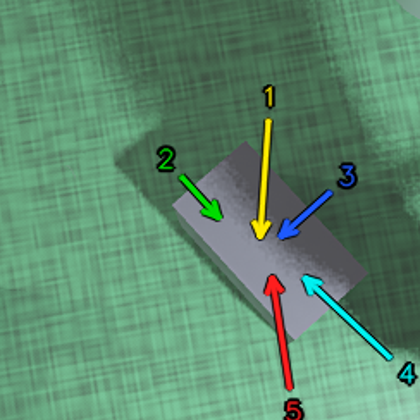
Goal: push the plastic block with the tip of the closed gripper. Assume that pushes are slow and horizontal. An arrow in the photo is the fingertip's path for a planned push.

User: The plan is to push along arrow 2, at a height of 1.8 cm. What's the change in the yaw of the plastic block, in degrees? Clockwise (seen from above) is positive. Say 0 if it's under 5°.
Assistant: 0
